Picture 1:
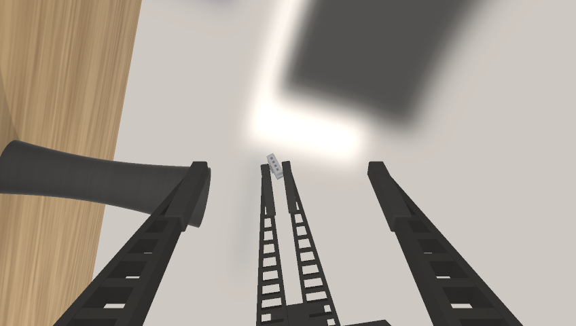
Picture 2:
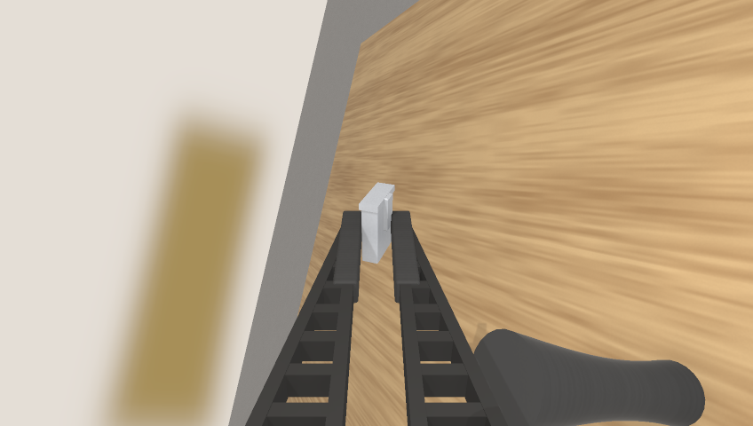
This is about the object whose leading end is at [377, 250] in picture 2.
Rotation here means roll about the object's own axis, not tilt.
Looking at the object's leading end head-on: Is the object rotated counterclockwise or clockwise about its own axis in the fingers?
Counterclockwise
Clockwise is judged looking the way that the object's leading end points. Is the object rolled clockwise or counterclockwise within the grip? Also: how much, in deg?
Clockwise, 20 deg
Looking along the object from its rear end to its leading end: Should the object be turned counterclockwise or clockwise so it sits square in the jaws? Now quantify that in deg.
Counterclockwise, 20 deg
